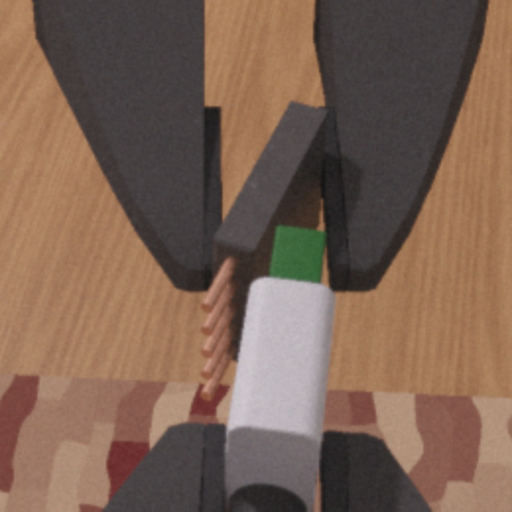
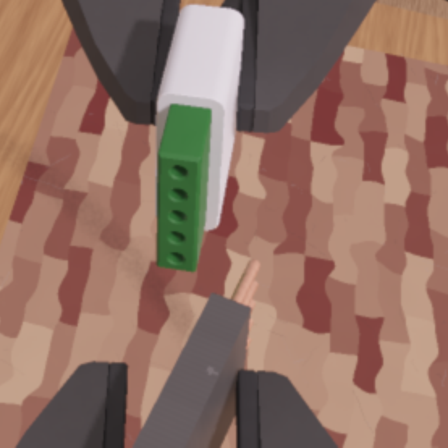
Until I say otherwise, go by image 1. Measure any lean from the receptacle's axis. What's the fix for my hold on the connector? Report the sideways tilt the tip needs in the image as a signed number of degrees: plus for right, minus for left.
14.0°
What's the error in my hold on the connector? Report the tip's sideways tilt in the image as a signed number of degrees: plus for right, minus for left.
-14.0°
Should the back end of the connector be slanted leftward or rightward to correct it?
It should be slanted leftward.
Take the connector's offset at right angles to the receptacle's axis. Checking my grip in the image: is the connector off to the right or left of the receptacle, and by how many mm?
Left, 8 mm
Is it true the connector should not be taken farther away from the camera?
Yes
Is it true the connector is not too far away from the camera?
No
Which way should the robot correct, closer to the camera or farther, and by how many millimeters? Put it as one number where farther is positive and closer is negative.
-13 mm
